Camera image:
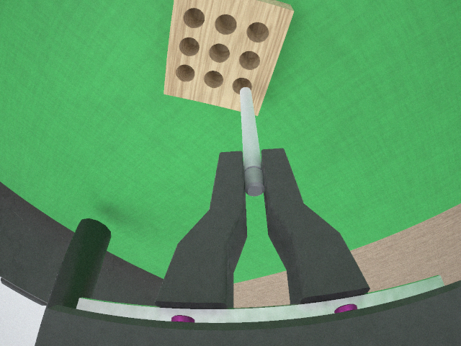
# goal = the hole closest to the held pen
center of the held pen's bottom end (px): (244, 86)
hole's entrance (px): (242, 86)
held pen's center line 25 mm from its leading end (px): (246, 101)
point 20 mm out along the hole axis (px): (239, 101)
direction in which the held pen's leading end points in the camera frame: [0.01, -0.65, 0.76]
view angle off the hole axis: 28°
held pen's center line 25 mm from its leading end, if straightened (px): (242, 105)
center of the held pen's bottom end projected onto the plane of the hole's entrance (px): (244, 86)
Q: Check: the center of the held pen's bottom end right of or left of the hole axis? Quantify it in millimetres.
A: 2 mm right
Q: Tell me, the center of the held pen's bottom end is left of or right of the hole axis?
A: right
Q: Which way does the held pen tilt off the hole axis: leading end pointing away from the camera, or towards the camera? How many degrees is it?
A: 7° away
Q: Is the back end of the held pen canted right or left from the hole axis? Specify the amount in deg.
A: 5° right
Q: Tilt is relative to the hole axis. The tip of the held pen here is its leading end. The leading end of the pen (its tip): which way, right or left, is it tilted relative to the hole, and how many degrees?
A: Left, 5°
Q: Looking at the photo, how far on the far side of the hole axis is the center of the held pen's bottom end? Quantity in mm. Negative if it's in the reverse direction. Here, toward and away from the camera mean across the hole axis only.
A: -1
